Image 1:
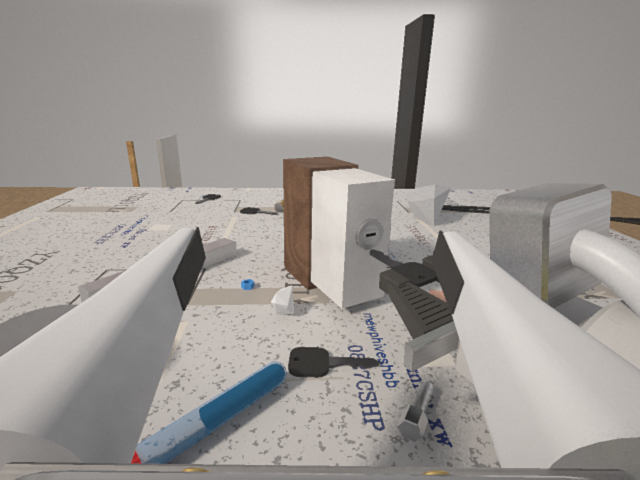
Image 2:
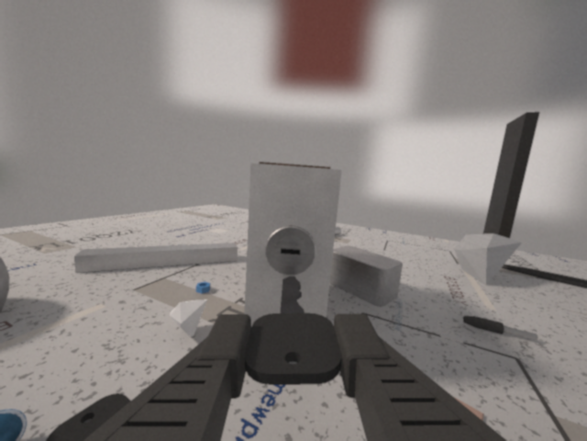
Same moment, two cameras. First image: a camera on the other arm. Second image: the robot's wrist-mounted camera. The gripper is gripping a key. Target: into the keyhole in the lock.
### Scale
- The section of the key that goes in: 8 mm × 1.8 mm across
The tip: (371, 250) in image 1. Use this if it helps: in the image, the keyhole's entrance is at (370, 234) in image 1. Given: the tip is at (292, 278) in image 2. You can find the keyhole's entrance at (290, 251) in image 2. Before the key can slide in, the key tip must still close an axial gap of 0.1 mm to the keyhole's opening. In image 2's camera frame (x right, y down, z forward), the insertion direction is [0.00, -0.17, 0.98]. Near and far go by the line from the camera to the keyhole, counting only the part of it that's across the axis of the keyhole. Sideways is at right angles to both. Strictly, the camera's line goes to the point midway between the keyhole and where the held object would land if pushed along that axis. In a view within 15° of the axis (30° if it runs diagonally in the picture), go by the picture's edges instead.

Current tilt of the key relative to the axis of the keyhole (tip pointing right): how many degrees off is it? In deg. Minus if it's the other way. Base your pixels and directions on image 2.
0

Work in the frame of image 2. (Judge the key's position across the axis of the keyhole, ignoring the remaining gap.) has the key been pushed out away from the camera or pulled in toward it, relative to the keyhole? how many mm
pushed out away from the camera, 12.0 mm

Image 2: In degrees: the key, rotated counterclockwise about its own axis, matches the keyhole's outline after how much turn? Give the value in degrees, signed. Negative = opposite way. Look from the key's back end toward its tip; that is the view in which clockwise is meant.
-5

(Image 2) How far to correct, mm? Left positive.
0.7 mm

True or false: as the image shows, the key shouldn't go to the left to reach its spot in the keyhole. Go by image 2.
False
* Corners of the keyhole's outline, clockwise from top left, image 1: (365, 234), (376, 232), (375, 235), (365, 237)
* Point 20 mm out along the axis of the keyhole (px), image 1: (389, 244)
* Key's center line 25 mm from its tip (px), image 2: (292, 309)
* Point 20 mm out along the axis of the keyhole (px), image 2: (290, 269)
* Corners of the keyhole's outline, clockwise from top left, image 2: (280, 248), (300, 249), (300, 254), (280, 253)
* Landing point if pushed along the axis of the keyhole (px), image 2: (292, 278)
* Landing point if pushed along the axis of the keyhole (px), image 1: (371, 250)
